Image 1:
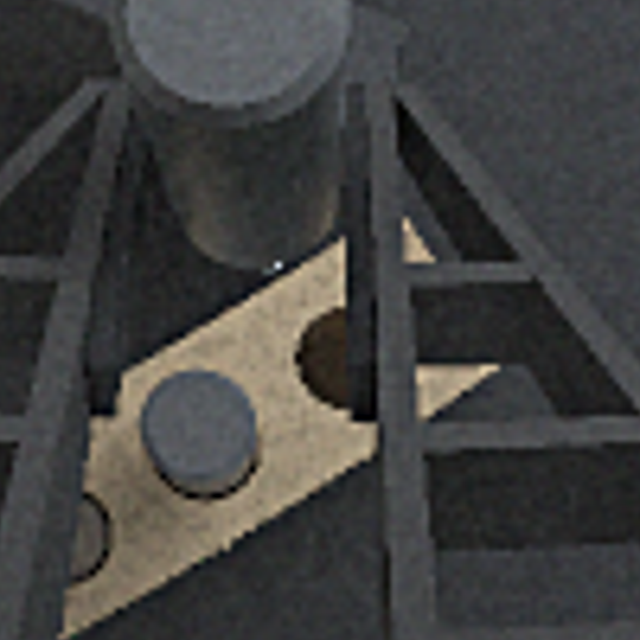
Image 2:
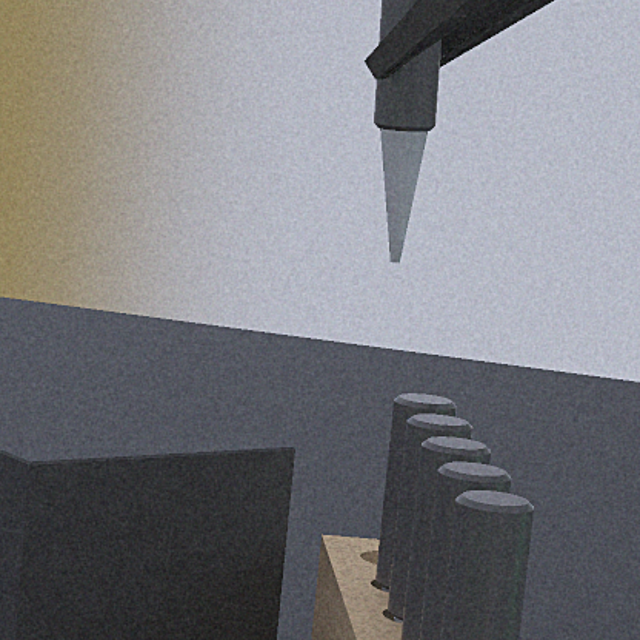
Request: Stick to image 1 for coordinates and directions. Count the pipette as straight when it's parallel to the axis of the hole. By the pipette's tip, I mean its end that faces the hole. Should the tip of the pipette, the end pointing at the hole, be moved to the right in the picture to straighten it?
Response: No
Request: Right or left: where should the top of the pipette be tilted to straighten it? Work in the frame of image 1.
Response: right
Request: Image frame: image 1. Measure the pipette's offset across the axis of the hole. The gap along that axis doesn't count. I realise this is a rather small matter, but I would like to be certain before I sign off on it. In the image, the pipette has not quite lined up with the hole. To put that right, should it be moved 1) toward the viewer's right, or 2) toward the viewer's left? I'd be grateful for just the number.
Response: 1
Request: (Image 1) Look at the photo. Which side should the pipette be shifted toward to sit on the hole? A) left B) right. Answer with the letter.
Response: B
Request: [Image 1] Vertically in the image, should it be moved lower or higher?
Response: Lower
